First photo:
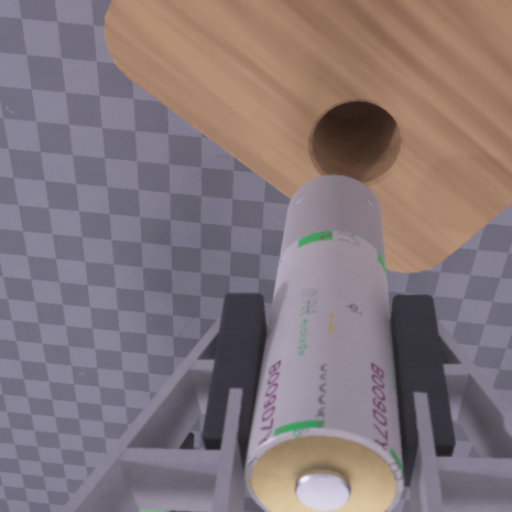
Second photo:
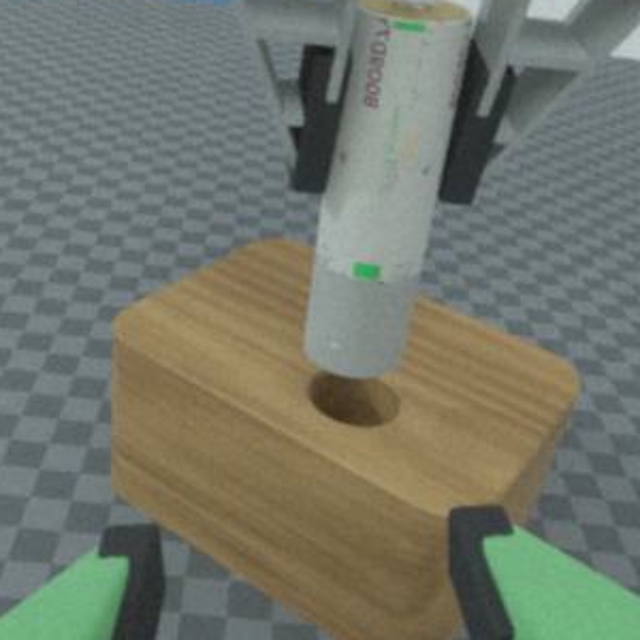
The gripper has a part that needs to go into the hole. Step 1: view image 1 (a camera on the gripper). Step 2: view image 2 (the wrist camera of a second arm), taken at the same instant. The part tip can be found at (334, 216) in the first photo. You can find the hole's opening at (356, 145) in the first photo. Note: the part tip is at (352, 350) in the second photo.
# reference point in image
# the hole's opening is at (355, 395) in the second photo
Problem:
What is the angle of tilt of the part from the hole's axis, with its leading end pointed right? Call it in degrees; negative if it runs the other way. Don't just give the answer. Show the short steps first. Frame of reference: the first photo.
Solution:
Leading end at (334, 216)
50 mm back along its center line: (327, 376)
If it were straight, that would be at (336, 376)
The difference has a component of 8.5 px left
At about 6.35 px/mm, that's 8.5 / 6.35 = 1.3 mm
Its back end leans asin(1.3 / 50) = 1° that way, so its leading end points right
So: 1

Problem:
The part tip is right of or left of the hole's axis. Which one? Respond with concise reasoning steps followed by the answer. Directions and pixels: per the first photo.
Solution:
Leading end at (334, 216), hole at (356, 145)
Gap along the axis ≈ 18.7 mm
Pushed straight in, it lands at (333, 178)
Its miss has a component of 24.2 px left
Scale that way ≈ 4.11 px/mm
Offset = 24.2 / 4.11 = 5.9 mm
So: left

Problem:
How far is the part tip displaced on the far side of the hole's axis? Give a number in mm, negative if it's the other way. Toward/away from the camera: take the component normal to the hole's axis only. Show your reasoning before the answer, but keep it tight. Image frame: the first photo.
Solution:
The first photo: leading end at (334, 216), hole at (356, 145)
The second photo: leading end at (352, 350), hole at (355, 395)
Let g be the gap along the axis, d the offset away from the first photo's camera, and s the offset to the right in the first photo
s ≈ -5.9 mm
In the first photo it looks 15.1 mm out along the axis: 0.41 g + 0.91 d + 0.04 s = 15.1
In the second photo it looks 9.2 mm out along the axis: 0.81 g - 0.55 d + 0.2 s = 9.2
Solving: g = 18.6 mm, d = 8.5 mm
So: 8.5
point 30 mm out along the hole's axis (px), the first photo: (361, 206)
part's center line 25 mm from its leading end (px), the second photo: (370, 245)
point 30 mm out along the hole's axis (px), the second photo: (379, 284)
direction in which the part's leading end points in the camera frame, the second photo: [-0.10, 0.82, 0.56]
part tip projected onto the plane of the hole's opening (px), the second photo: (338, 418)

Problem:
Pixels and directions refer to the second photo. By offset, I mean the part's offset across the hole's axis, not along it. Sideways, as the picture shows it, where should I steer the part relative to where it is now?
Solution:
Further right
